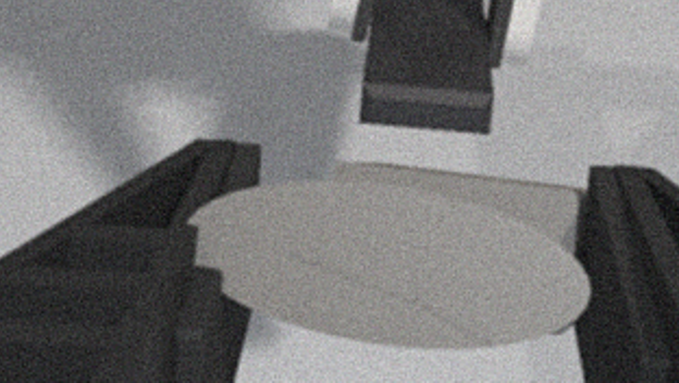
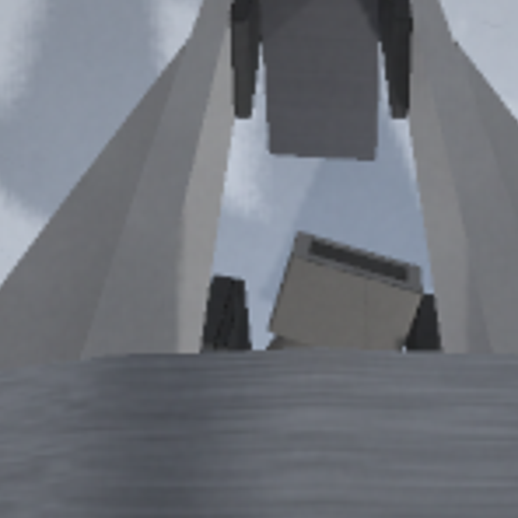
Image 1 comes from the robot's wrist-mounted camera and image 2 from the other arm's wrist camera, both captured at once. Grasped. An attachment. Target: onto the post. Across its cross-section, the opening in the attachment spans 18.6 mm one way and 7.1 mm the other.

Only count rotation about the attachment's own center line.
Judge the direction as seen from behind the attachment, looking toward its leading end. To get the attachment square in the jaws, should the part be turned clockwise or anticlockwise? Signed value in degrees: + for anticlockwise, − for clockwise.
3
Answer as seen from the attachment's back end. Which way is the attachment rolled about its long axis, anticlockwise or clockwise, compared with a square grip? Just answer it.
Clockwise
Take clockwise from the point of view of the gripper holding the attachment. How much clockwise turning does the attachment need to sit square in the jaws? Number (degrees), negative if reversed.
-3
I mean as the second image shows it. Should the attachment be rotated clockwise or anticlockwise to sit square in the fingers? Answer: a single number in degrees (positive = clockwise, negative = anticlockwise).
3
